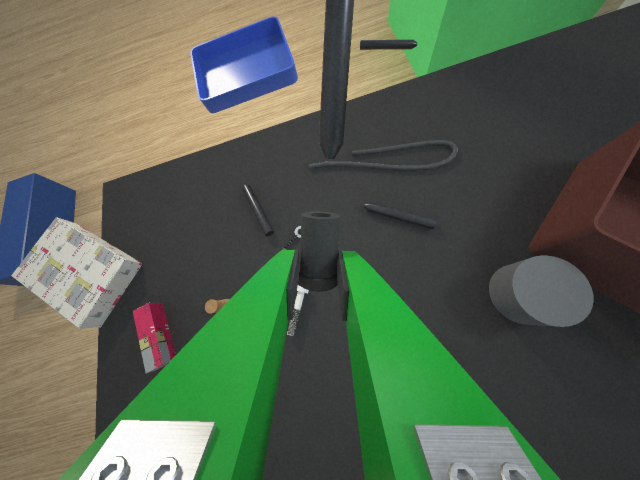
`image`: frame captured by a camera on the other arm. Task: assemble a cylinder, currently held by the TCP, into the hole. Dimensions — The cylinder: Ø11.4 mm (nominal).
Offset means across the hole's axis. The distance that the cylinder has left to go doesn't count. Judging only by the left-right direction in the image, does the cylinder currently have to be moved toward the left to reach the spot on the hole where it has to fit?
Yes
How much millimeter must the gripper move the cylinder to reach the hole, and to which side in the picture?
3.2 mm to the left
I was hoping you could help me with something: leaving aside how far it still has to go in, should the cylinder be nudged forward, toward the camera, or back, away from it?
back
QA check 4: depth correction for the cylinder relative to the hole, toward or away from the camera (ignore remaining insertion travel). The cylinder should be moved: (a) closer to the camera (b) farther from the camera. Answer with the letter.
b
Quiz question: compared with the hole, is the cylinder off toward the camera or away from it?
Toward it
